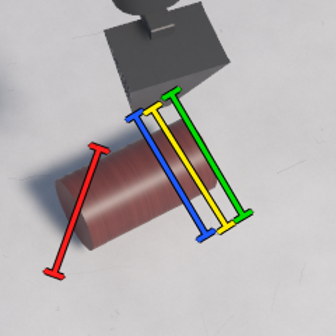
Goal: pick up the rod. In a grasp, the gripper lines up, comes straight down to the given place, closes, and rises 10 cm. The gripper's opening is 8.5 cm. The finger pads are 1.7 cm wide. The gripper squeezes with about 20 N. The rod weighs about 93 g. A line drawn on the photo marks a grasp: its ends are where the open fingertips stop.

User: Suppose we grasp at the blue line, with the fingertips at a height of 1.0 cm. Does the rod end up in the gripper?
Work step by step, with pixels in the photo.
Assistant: Open fingertips: [134, 115] and [206, 235]
Way in: clear.
The fingers overlap it by 3.1 cm from their tips.
Width at the pads: 4.2 cm
Once gripped, the pads press on it about 5° from head-on.
Weight: about 93 g
Center of mass: [136, 184], 2.3 cm horizontally from the middle of where it's gripped
The pads can hold that.
Answer: Yes
